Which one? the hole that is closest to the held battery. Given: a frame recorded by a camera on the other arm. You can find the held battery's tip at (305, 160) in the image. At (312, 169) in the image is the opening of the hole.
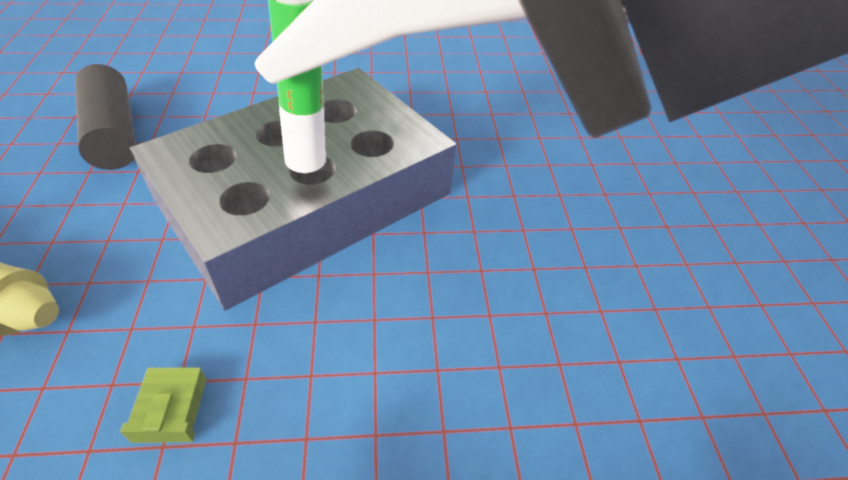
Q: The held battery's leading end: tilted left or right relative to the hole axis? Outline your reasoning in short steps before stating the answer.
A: Leading end at (305, 160)
30 mm back along its center line: (298, 56)
If it were straight, that would be at (288, 56)
The difference has a component of 9.5 px right
At about 4.51 px/mm, that's 9.5 / 4.51 = 2.1 mm
Its upper end leans asin(2.1 / 30) = 4° that way, so its leading end points left
So: left

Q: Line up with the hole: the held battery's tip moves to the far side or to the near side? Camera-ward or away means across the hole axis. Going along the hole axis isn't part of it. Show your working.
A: Leading end at (305, 160), hole at (312, 169)
Gap along the axis ≈ 5.8 mm
Pushed straight in, it lands at (308, 177)
Its miss has a component of 7.4 px to the near side
Scale that way ≈ 2.34 px/mm
Offset = 7.4 / 2.34 = 3.2 mm
So: far side
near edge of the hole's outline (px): (314, 184)
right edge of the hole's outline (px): (335, 166)
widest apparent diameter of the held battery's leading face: 38 px
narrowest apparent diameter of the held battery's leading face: 24 px
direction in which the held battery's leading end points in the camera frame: [-0.11, 0.67, 0.73]
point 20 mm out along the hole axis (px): (302, 108)
